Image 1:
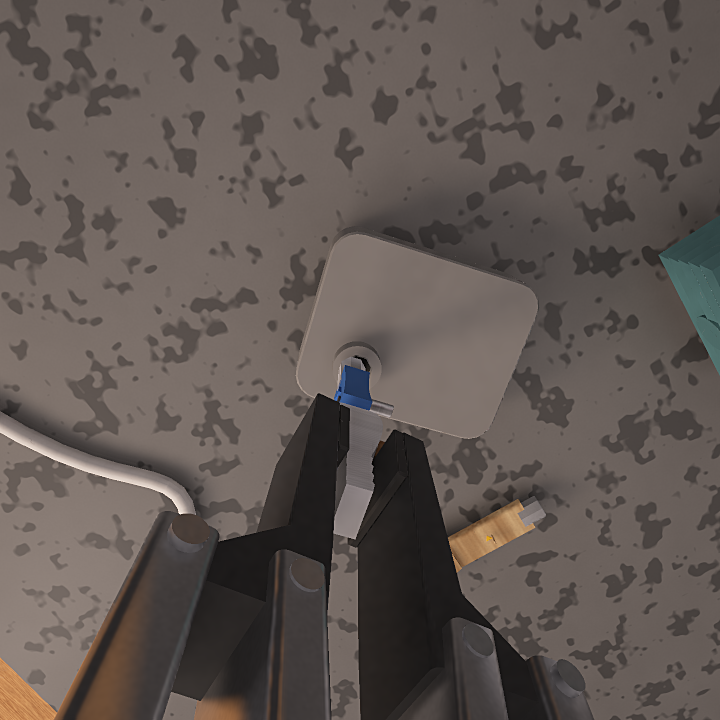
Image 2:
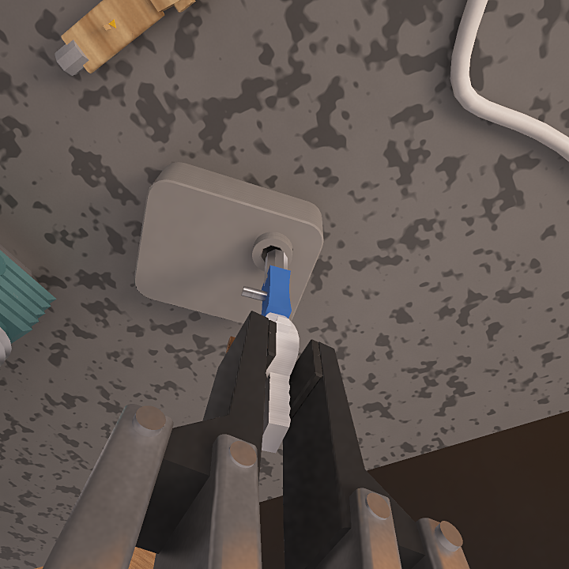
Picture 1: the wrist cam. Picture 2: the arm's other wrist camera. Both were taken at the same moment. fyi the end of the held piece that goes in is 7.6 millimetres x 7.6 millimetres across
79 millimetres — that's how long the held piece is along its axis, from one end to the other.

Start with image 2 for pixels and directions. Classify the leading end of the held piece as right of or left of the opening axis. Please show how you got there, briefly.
Leading end at (276, 257), opening at (272, 256)
Gap along the axis ≈ 0.3 mm
Pushed straight in, it lands at (276, 257)
Its miss has a component of 4.4 px right
Scale that way ≈ 2.69 px/mm
Offset = 4.4 / 2.69 = 1.6 mm
So: Right
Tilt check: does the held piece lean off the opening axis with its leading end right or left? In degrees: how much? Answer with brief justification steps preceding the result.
Leading end at (276, 257)
50 mm back along its center line: (274, 349)
If it were straight, that would be at (267, 348)
The difference has a component of 7.2 px right
At about 3.57 px/mm, that's 7.2 / 3.57 = 2.0 mm
Its back end leans asin(2.0 / 50) = 2° that way, so its leading end points left
So: Left, 2 degrees
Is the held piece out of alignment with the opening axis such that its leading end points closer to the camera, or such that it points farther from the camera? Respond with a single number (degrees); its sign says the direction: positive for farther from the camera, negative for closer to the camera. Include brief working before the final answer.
Leading end at (276, 257)
50 mm back along its center line: (274, 349)
If it were straight, that would be at (267, 348)
The difference has a component of 1.0 px farther from the camera
At about 2.68 px/mm, that's 1.0 / 2.68 = 0.4 mm
Its back end leans asin(0.4 / 50) = 0° that way
So: 0
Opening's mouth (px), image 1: (357, 369)
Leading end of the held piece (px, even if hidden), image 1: (352, 368)
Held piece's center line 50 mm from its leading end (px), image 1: (351, 439)
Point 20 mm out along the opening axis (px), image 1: (360, 393)
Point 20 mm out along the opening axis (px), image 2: (268, 286)
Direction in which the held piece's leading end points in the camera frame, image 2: [0.00, -0.57, 0.82]
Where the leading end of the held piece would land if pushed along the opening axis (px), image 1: (352, 368)
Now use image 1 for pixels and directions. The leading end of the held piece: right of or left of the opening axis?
Left
